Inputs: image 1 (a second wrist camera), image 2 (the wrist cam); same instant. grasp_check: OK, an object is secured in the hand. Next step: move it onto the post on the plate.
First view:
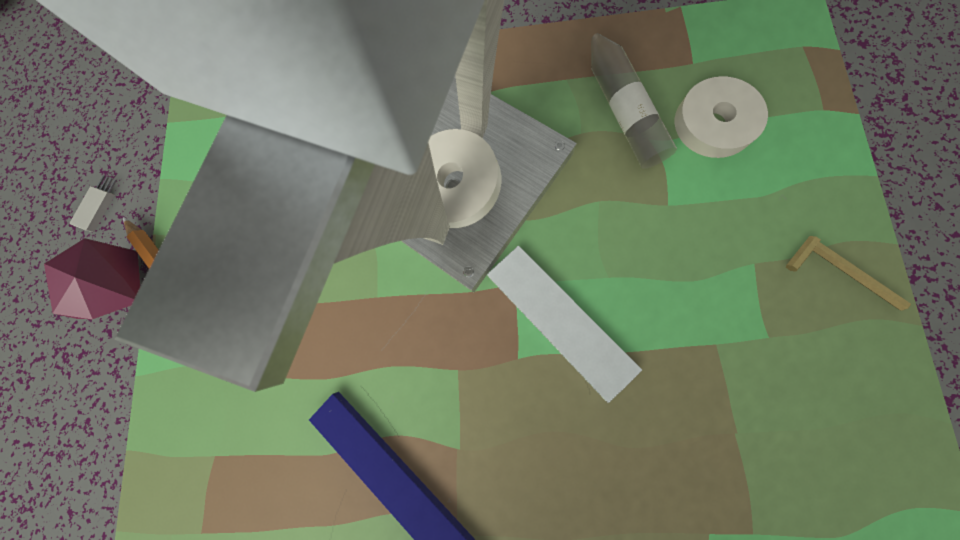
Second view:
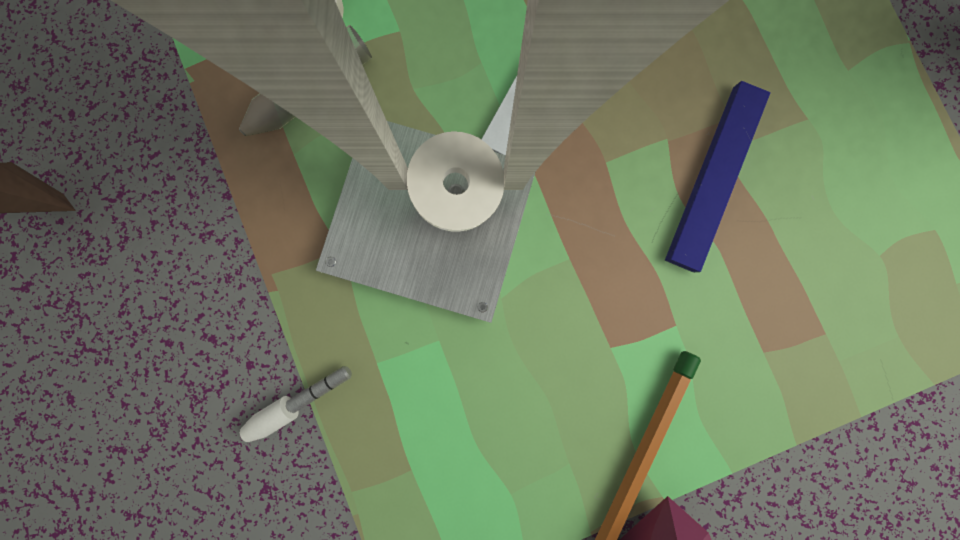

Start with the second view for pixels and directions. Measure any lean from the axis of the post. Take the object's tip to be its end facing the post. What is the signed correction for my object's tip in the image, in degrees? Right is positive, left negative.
5°

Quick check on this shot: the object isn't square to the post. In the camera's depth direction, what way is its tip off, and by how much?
Away from the camera, 7°

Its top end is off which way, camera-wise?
Toward the camera.

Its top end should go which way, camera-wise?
Away from the camera.

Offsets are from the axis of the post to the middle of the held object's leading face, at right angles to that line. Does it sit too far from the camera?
Yes.

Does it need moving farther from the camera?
No.

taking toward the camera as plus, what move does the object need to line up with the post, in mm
+2 mm
